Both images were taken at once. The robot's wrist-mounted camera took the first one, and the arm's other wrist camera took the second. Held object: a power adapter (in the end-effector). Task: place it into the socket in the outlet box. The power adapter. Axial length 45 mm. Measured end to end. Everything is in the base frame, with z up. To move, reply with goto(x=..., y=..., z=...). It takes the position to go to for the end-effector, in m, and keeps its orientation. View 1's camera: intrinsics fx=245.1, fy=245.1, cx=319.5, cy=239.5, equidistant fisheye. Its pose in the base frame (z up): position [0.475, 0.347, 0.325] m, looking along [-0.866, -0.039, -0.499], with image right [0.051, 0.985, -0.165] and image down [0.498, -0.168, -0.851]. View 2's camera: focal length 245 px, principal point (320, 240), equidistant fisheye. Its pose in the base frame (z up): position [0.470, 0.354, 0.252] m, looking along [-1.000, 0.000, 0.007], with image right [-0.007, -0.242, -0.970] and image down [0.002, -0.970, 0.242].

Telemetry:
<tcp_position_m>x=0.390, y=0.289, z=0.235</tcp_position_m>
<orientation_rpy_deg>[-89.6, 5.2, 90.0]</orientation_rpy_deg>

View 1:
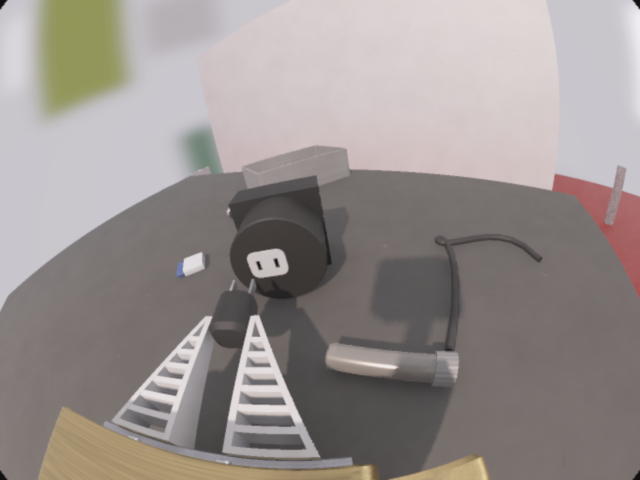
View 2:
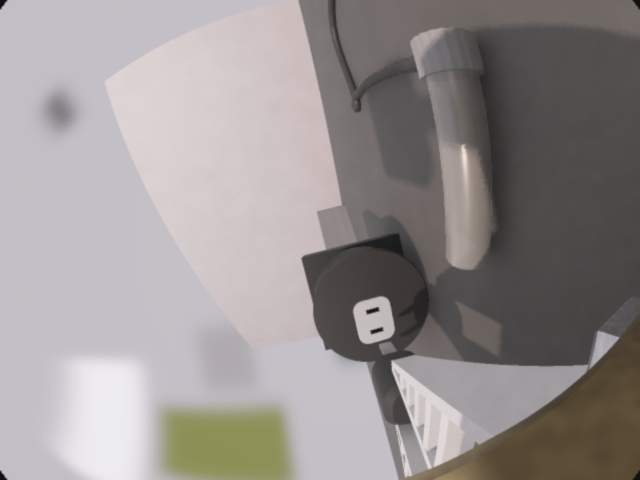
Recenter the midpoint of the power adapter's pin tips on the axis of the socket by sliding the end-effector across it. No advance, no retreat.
goto(x=0.390, y=0.302, z=0.235)
